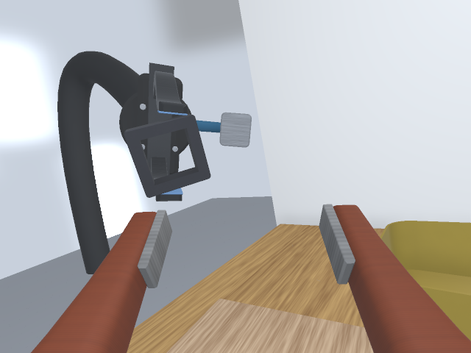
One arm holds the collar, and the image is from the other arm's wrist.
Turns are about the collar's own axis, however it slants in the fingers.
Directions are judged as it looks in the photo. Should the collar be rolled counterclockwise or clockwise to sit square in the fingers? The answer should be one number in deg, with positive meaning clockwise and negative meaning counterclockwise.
19.4

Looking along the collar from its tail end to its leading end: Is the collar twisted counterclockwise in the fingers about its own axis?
no

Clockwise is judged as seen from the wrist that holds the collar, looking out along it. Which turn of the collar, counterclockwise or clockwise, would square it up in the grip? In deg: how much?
counterclockwise, 19.4°

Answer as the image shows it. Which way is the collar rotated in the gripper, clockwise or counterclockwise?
counterclockwise
